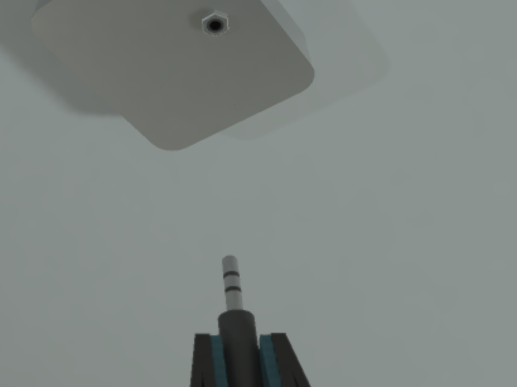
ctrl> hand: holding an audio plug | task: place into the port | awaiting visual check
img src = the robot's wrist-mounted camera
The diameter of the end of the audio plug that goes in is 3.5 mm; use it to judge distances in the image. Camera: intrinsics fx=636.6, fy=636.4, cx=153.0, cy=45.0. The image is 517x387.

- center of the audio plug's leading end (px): [229, 258]
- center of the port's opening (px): [215, 25]
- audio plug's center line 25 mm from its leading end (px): [242, 373]
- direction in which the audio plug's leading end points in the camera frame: [-0.01, -0.63, 0.77]
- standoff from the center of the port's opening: 88 mm
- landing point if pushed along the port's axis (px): [213, 24]
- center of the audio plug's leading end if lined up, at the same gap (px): [232, 259]
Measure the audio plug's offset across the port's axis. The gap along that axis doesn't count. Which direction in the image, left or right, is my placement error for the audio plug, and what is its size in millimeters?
Left, 1 mm
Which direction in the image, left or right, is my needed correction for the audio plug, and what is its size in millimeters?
Right, 1 mm
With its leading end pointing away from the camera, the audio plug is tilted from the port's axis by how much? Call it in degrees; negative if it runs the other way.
-0.8
